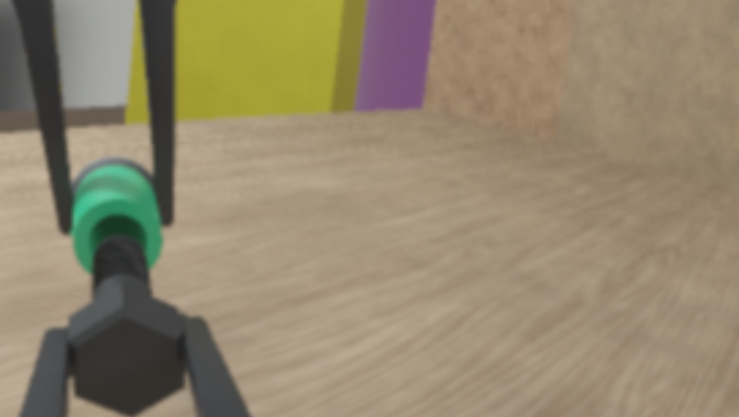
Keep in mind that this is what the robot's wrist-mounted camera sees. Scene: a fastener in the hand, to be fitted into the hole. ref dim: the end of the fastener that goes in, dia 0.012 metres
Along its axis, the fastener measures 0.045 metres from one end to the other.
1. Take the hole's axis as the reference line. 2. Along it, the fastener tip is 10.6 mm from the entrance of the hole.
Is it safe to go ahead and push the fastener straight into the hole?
Yes. It's lined up and straight, so push it straight in.
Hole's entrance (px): [117, 242]
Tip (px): [119, 260]
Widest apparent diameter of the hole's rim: 60 px
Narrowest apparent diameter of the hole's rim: 55 px
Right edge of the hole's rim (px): [147, 239]
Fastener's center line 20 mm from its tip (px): [122, 301]
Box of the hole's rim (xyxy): [88, 213, 147, 269]
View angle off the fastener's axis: 23°
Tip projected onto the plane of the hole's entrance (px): [117, 242]
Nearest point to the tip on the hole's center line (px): [119, 260]
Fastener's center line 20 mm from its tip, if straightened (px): [122, 301]
